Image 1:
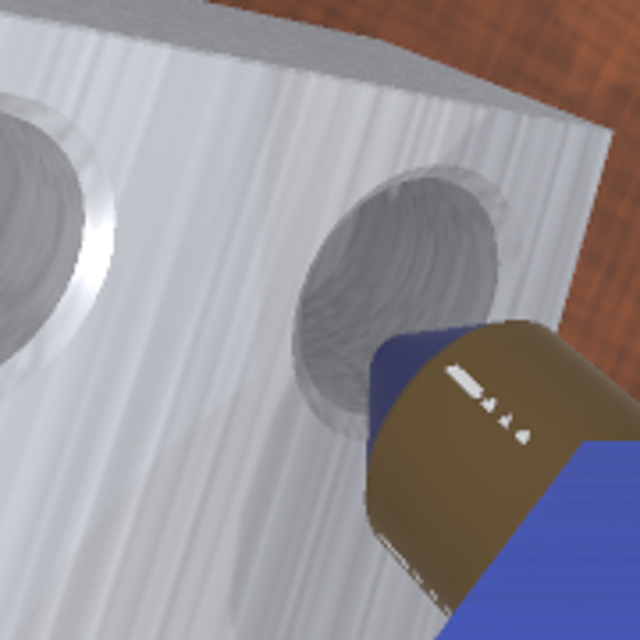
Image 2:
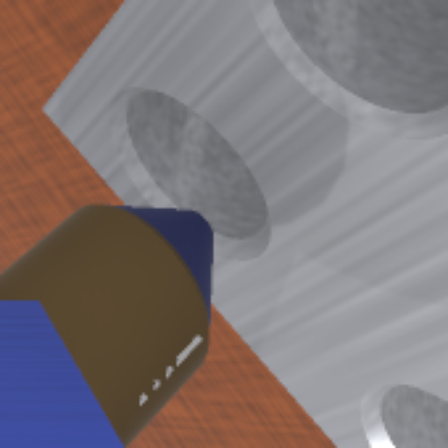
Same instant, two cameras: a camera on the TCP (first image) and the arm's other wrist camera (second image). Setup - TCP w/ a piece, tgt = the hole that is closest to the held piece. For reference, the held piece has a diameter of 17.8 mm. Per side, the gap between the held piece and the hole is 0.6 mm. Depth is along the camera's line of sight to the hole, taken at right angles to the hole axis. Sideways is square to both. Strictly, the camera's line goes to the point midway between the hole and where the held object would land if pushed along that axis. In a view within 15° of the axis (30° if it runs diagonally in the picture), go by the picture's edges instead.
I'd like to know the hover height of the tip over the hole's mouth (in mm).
4.9 mm
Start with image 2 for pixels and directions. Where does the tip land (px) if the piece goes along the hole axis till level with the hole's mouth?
x=225, y=197
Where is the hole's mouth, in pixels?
x=185, y=174
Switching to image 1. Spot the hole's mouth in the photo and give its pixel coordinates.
x=414, y=301
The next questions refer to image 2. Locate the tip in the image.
x=197, y=228
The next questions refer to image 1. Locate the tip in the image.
x=393, y=359
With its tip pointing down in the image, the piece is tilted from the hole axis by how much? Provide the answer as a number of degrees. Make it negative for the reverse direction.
-8
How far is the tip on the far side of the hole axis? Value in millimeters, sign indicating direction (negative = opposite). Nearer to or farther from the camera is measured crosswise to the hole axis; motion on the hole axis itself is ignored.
-3.0
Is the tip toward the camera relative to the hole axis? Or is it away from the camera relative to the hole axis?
Toward
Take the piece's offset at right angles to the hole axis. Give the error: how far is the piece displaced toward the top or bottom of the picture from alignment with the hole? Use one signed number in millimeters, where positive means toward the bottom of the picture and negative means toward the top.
+4.3 mm
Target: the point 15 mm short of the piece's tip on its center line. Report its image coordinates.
x=509, y=472
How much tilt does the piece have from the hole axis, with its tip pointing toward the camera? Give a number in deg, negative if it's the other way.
+7
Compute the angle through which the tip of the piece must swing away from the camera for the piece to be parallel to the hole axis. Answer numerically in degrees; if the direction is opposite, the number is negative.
+7
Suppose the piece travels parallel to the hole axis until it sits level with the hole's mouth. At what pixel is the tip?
x=358, y=337
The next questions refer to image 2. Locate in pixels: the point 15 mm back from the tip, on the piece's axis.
x=104, y=317
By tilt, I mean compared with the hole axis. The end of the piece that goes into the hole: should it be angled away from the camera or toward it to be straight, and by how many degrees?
Toward the camera, 10°
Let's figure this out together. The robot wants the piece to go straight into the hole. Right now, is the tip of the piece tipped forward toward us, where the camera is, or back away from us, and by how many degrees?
Back away from us, 10 degrees.
